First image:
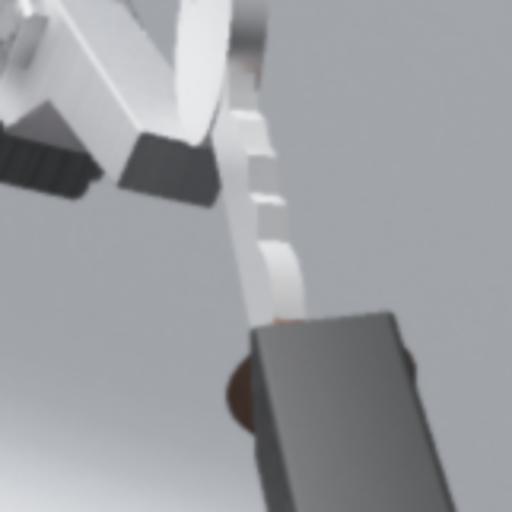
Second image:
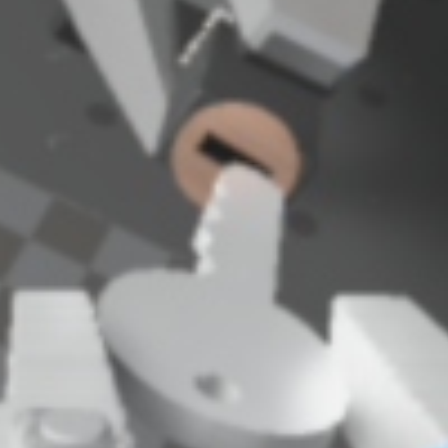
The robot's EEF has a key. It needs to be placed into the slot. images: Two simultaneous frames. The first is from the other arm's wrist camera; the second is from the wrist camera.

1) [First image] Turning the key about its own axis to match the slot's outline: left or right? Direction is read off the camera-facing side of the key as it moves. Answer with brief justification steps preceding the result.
Across its leading end, its midline runs from x=270, y=329 to x=301, y=330
Matched to the slot, that would run from x=269, y=331 to x=301, y=328
So it's rolled about 13° right
So: left
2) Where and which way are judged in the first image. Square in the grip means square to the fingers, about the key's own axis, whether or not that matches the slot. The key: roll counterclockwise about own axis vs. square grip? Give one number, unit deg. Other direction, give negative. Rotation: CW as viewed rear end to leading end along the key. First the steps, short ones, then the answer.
Across its leading end, its midline runs from x=270, y=329 to x=301, y=330
Square in the fingers, that would run from x=271, y=326 to x=300, y=333
So it's rolled about 14° clockwise
So: -14
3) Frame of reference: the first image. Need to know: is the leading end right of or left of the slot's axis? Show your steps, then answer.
Leading end at x=285, y=329, slot at x=322, y=387
Gap along the axis ≈ 7.2 mm
Pushed straight in, it lands at x=301, y=395
Its miss has a component of 21.9 px left
Scale that way ≈ 13.07 px/mm
Offset = 21.9 / 13.07 = 1.7 mm
So: left
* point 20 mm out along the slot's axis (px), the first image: x=280, y=216
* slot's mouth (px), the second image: x=234, y=160
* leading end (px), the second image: x=242, y=177
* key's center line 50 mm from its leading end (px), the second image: x=207, y=417
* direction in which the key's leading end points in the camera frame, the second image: [0.27, -0.35, 0.90]
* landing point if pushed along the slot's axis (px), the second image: x=246, y=153
